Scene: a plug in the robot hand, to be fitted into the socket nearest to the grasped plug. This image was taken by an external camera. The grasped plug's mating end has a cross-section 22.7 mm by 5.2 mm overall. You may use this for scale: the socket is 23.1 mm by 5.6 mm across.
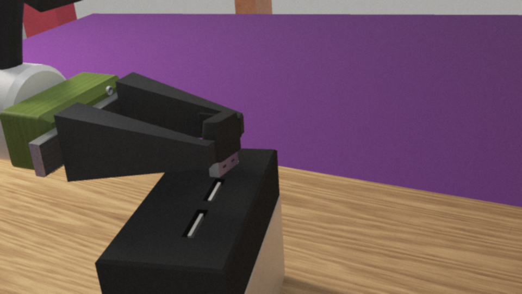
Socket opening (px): (214, 189)
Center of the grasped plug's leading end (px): (224, 170)
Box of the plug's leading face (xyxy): [209, 162, 238, 177]
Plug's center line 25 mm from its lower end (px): (220, 121)
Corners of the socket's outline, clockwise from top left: (215, 178), (225, 178), (213, 201), (202, 201)
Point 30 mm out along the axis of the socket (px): (208, 135)
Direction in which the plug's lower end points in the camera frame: [0.06, 0.96, 0.27]
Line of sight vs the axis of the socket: 61°
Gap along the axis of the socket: 10.2 mm
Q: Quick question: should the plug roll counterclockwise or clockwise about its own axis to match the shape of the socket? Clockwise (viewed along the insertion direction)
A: Counterclockwise
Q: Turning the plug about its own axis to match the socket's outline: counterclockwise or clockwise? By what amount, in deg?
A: Counterclockwise, 8°
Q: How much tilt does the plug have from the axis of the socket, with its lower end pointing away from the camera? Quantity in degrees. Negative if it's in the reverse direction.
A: -9
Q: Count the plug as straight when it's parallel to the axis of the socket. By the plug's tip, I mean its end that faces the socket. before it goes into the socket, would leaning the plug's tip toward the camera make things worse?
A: yes
